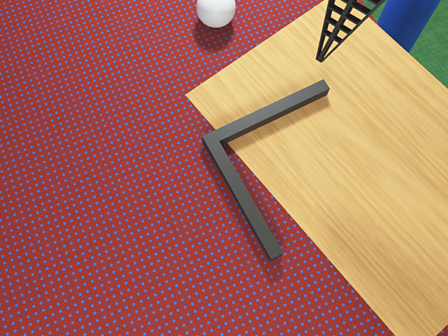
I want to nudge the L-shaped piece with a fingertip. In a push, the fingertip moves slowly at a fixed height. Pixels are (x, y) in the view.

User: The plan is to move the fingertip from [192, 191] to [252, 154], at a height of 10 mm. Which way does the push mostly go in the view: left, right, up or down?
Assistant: right

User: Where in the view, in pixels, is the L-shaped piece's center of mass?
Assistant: [256, 153]

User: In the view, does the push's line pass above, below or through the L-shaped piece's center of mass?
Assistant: Through it

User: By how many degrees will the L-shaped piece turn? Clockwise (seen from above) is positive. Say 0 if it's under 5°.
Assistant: 0
